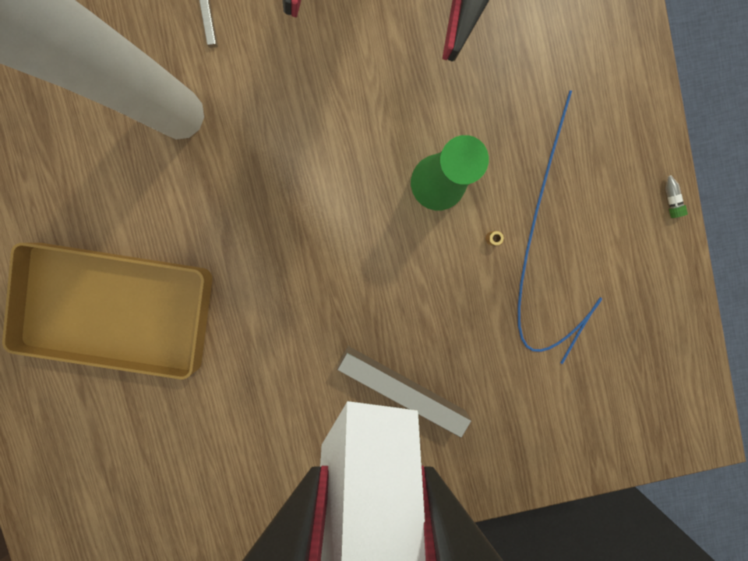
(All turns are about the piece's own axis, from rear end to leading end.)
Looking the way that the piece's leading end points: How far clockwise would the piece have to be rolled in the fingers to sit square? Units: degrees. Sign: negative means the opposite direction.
-17
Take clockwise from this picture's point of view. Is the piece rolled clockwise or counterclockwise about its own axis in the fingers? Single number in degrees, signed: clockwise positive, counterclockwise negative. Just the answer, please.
17
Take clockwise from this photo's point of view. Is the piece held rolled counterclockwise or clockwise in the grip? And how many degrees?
17° clockwise
